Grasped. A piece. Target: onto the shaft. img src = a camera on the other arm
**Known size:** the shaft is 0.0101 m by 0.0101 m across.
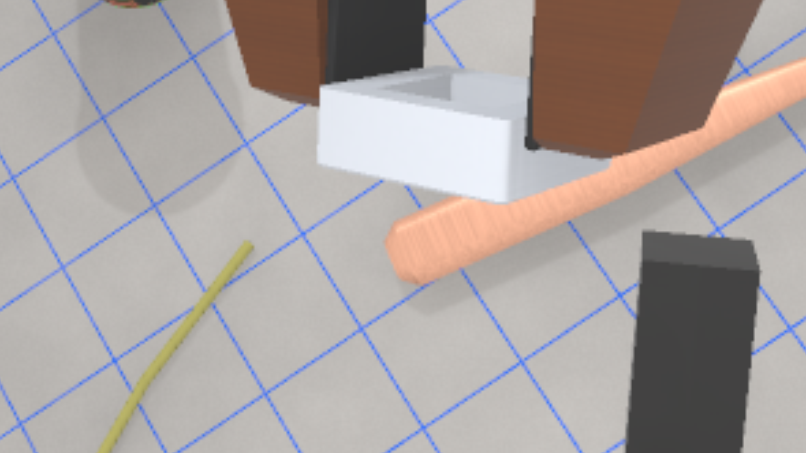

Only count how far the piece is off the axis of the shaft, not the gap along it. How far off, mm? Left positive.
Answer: 19.7 mm
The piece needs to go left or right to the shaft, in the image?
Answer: Right
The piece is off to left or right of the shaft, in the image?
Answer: Left
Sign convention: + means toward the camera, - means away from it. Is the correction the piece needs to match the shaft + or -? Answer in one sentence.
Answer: The correction is -.
